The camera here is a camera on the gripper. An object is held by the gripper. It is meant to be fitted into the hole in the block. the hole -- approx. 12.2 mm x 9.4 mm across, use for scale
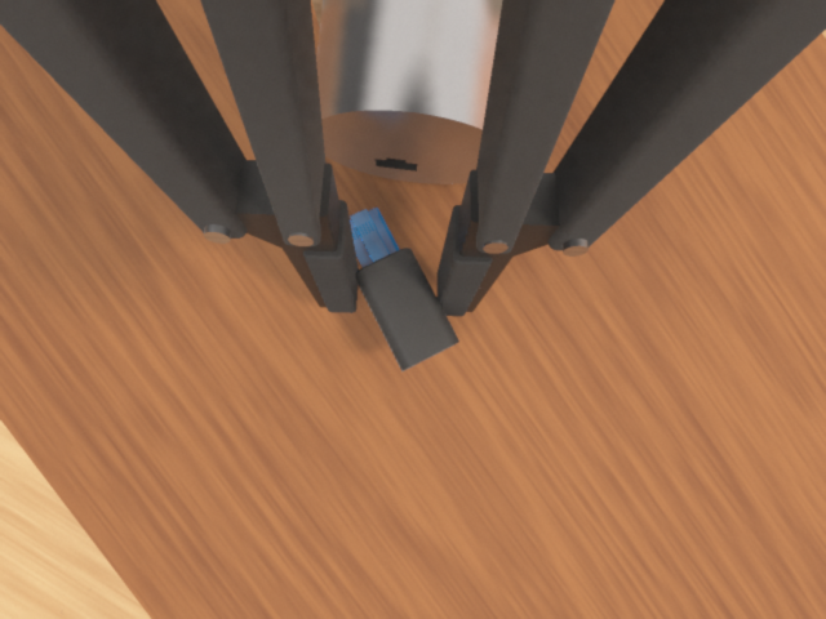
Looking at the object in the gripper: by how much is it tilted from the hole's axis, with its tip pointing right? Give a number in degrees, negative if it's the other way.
-32.2
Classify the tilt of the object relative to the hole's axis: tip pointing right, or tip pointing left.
Left
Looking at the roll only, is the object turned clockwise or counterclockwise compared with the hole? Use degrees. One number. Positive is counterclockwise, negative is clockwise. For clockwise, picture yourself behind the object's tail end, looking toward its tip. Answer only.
-2.8
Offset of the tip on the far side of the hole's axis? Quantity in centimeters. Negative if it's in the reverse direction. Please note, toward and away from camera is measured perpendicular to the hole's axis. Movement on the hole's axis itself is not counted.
-0.1
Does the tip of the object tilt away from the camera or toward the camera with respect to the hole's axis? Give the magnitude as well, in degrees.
Away, 13.9 degrees
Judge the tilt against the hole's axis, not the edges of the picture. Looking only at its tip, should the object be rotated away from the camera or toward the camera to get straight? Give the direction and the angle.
Toward the camera, 13.9°
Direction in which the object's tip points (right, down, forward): [-0.45, -0.88, 0.13]
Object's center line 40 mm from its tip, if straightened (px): (344,355)
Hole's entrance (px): (396,165)
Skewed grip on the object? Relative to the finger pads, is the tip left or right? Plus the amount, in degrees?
Left, 28.5 degrees
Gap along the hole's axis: 1.7 cm
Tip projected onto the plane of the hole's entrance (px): (366,159)
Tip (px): (359,219)
